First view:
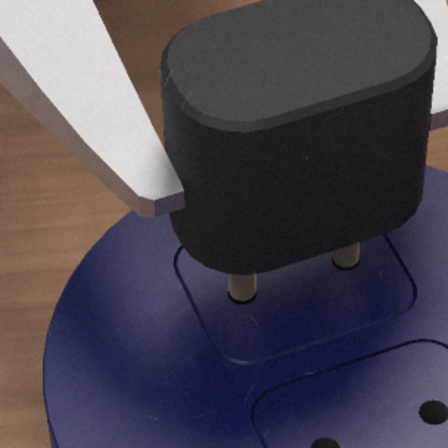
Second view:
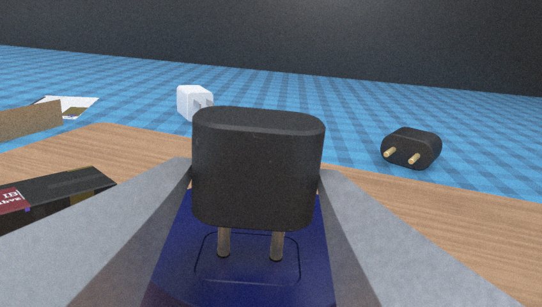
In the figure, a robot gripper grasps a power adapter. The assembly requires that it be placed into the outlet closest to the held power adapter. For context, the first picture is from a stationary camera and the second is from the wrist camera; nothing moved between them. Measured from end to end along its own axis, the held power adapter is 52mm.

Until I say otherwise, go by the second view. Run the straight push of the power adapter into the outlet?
Yes. It's lined up and straight, so push it straight in.
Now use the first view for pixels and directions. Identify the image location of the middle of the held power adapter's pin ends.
(294, 275)
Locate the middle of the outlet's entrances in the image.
(294, 276)
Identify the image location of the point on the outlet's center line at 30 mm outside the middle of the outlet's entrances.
(297, 152)
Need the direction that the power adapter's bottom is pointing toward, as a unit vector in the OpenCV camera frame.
[0.01, 0.58, 0.81]
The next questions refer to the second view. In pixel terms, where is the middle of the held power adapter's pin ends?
(249, 255)
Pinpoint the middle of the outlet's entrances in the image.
(249, 256)
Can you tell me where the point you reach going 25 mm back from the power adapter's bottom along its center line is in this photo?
(254, 193)
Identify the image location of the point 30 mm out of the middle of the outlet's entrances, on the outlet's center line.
(255, 180)
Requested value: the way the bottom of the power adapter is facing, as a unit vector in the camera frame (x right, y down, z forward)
[-0.09, 0.93, 0.36]
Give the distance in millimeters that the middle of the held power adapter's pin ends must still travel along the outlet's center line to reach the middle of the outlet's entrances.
0 mm
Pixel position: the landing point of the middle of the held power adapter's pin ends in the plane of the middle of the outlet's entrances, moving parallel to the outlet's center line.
(249, 256)
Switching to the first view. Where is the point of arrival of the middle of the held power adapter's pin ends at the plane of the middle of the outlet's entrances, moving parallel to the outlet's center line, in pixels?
(294, 276)
